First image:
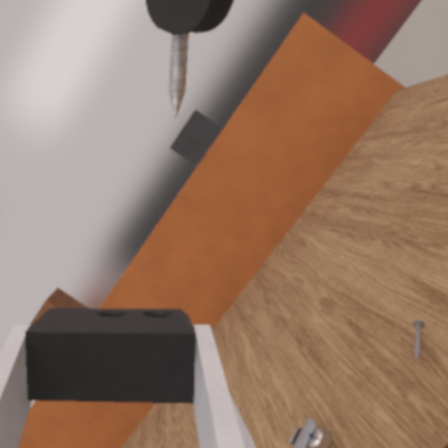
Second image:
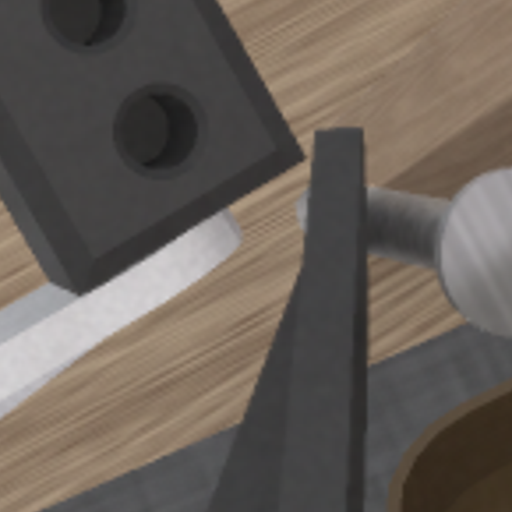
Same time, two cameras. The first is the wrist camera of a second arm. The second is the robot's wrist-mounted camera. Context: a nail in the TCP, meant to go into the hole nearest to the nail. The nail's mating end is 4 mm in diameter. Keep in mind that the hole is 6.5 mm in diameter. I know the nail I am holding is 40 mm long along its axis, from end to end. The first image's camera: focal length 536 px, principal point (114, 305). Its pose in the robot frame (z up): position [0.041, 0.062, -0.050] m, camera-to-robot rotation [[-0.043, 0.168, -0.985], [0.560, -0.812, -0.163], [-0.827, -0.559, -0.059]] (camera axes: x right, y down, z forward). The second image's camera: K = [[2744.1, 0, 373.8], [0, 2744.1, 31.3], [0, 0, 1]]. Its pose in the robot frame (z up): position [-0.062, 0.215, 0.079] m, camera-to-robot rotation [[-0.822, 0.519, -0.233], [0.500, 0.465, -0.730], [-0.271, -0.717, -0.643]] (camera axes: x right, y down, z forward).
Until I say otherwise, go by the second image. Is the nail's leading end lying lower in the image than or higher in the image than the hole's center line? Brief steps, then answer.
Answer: Tip at (299, 204), hole at (161, 131)
Gap along the axis ≈ 48.4 mm
Pushed straight in, it lands at (163, 181)
Its miss has a component of 50.3 px toward the bottom of the picture
Scale that way ≈ 12.06 px/mm
Offset = 50.3 / 12.06 = 4.2 mm
So: Lower

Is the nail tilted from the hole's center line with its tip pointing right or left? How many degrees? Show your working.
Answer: Tip at (299, 204)
30 mm back along its center line: (454, 238)
If it were straight, that would be at (426, 226)
The difference has a component of 28.8 px right
At about 17.29 px/mm, that's 28.8 / 17.29 = 1.7 mm
Its rear end leans asin(1.7 / 30) = 3° that way, so its tip points left
So: Left, 3°

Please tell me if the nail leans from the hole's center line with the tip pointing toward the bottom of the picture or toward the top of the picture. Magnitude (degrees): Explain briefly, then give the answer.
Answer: Tip at (299, 204)
30 mm back along its center line: (454, 238)
If it were straight, that would be at (426, 226)
The difference has a component of 12.4 px toward the bottom of the picture
At about 18.05 px/mm, that's 12.4 / 18.05 = 0.7 mm
Its rear end leans asin(0.7 / 30) = 1° that way, so its tip points toward the top of the picture
So: Up, 1°

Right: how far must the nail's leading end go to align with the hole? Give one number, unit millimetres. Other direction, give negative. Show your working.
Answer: Tip at (299, 204), hole at (161, 131)
Gap along the axis ≈ 48.4 mm
Pushed straight in, it lands at (163, 181)
Its miss has a component of 2.6 px right
Scale that way ≈ 11.88 px/mm
Offset = 2.6 / 11.88 = 0.2 mm
So: -0.2
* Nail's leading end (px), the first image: (175, 117)
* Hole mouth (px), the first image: (158, 314)
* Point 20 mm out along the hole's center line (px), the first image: (158, 236)
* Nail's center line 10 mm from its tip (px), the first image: (178, 73)
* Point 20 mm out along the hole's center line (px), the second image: (209, 135)
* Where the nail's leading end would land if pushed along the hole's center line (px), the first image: (172, 315)

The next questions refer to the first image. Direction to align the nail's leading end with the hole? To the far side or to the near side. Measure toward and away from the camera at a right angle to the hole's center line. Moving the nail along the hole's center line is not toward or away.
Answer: Far side

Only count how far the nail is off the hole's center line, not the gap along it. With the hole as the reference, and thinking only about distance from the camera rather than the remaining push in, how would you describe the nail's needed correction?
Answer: Further from the camera
